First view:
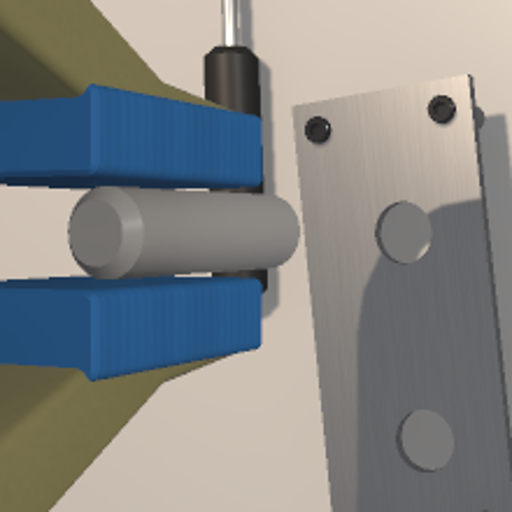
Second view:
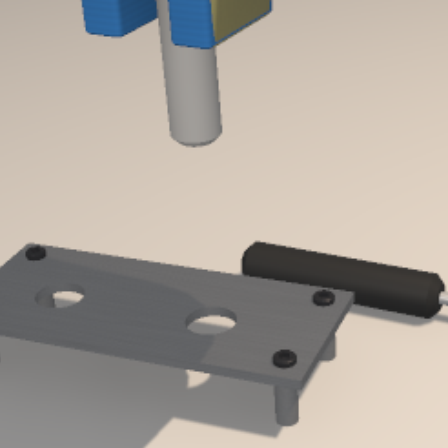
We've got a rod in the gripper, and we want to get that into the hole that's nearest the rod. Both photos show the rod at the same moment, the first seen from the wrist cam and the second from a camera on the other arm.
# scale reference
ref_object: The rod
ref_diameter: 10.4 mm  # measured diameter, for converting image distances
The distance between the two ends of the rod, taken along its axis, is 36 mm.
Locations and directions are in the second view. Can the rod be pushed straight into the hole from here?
Yes. It's lined up and straight, so guide it straight in.
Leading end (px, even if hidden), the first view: (273, 231)
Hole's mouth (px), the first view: (403, 232)
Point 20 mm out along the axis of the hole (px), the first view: (351, 232)
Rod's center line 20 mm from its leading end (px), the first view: (185, 232)
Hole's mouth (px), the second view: (211, 320)
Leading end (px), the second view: (196, 139)
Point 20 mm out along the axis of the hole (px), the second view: (204, 240)
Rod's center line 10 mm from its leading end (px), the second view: (192, 92)
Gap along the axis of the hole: 43 mm
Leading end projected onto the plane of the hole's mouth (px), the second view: (212, 320)
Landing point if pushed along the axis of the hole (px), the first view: (401, 231)
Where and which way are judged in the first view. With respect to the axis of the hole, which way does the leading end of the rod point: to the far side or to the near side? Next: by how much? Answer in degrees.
0°
